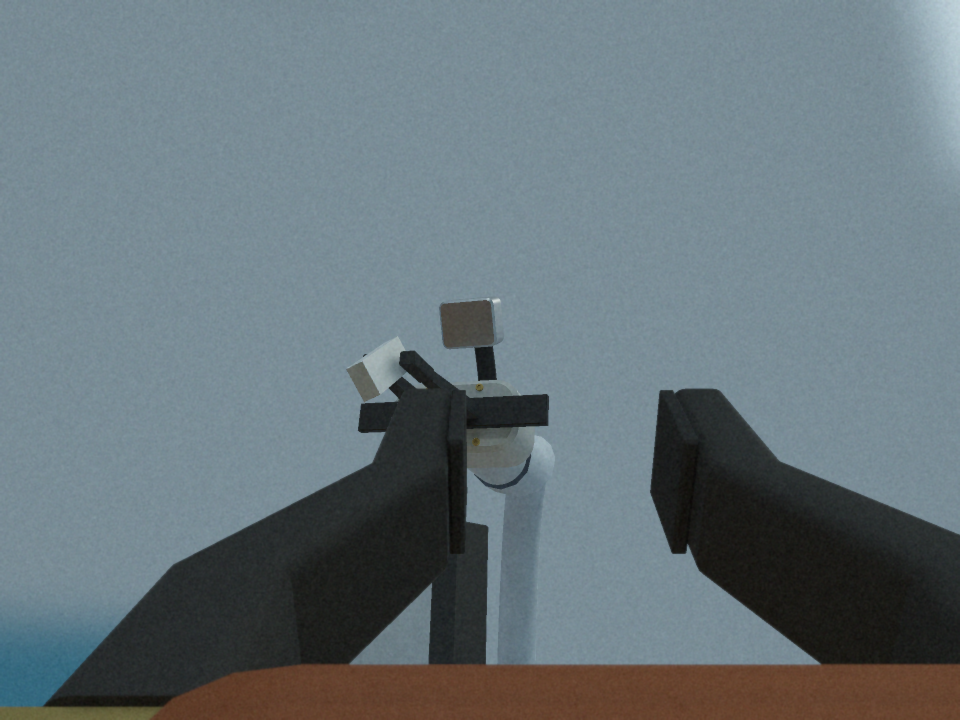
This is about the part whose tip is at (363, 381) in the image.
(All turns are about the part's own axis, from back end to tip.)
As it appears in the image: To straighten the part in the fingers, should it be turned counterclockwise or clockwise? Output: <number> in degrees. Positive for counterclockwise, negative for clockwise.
-20.1

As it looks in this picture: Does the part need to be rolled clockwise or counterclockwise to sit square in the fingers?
Clockwise

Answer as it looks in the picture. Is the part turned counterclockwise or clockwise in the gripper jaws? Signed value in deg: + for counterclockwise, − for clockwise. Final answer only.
20.1

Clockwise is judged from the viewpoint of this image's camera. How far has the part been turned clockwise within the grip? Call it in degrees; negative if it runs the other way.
-20.1
